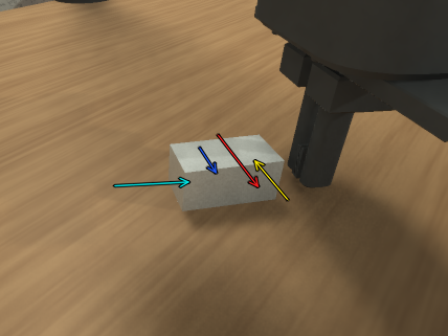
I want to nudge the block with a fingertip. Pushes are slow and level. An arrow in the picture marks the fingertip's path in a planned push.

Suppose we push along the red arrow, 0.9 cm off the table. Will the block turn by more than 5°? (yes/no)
yes
